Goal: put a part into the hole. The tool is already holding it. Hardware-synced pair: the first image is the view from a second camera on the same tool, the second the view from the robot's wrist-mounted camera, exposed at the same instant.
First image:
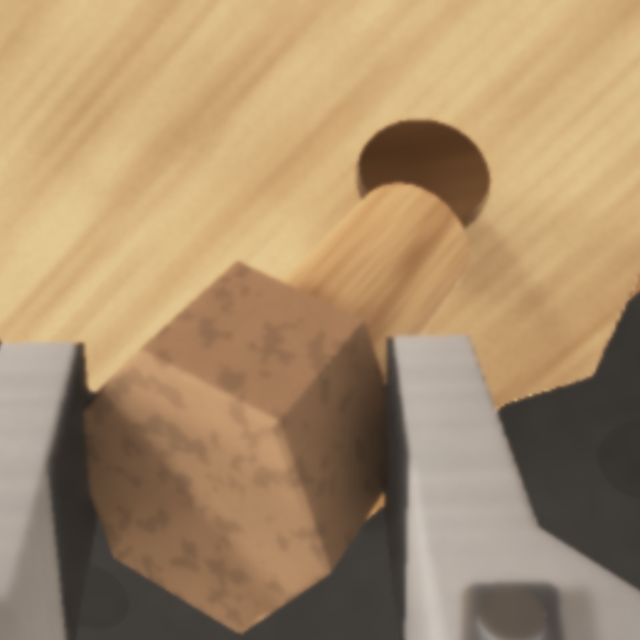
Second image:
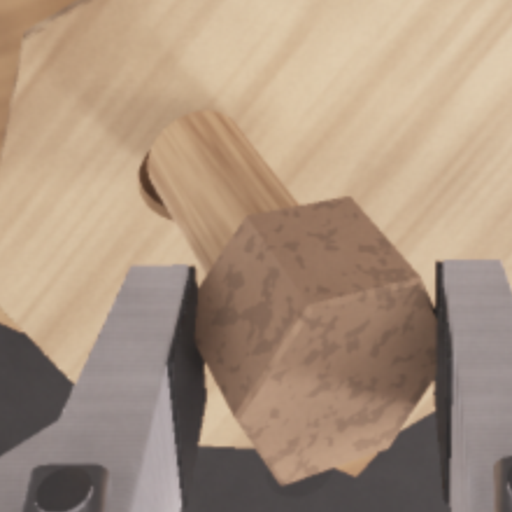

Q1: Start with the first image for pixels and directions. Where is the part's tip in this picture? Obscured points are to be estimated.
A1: [416, 233]
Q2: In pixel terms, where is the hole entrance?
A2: [422, 179]
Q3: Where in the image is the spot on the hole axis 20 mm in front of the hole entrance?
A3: [407, 270]
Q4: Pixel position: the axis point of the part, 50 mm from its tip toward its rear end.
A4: [200, 482]
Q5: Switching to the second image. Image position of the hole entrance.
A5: [191, 177]
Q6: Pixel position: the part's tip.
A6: [191, 148]
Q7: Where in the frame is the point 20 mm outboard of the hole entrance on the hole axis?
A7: [196, 258]
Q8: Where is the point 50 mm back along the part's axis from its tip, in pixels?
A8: [343, 371]
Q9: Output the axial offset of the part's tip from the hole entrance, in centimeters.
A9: 0.19 cm
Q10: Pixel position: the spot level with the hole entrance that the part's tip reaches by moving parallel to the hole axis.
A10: [191, 141]
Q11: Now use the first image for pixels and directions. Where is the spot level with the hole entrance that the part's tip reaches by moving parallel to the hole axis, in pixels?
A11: [418, 225]
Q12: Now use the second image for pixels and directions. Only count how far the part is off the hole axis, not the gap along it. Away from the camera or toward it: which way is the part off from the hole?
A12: toward
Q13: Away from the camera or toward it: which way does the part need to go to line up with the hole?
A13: away
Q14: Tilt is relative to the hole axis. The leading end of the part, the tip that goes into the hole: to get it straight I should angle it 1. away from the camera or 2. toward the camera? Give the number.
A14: 1
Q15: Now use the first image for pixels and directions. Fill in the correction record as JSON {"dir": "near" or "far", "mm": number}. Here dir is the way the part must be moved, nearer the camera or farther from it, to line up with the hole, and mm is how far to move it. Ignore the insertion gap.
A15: {"dir": "near", "mm": 6.6}
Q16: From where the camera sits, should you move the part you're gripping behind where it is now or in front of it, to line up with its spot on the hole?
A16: In front
